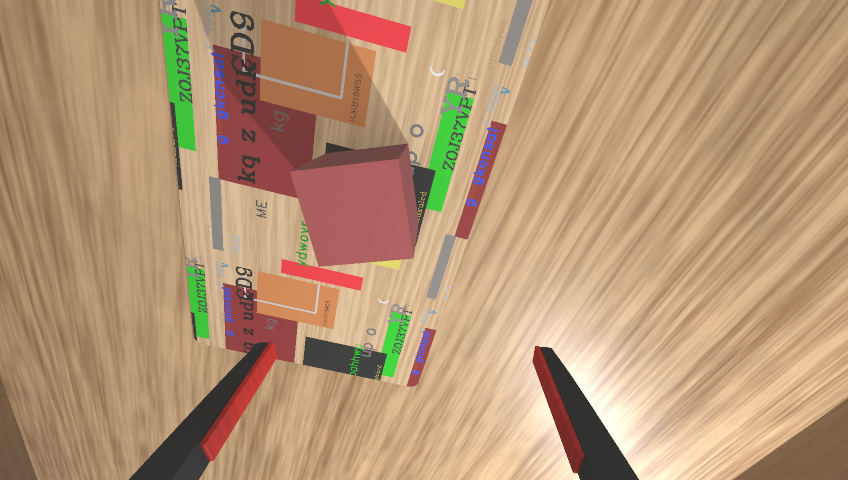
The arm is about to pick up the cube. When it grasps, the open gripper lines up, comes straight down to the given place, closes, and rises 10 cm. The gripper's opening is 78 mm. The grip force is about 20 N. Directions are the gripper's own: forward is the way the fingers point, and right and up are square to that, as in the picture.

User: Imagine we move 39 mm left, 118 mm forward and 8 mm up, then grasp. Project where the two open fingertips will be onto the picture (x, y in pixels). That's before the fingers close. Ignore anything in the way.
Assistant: [300, 203] and [419, 203]

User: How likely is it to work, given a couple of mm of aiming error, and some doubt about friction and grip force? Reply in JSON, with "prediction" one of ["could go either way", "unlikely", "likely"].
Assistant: {"prediction": "likely"}

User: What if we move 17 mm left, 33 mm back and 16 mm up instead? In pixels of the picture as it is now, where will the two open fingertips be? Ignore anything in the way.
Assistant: [87, 409] and [502, 420]

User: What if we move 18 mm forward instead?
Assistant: [299, 312] and [518, 314]

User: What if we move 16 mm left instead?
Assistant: [224, 347] and [478, 352]

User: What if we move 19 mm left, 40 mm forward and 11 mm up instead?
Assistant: [271, 254] and [461, 255]

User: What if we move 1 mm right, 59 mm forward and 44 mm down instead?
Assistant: [348, 329] and [492, 331]

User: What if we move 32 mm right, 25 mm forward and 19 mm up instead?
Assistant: [387, 256] and [615, 257]
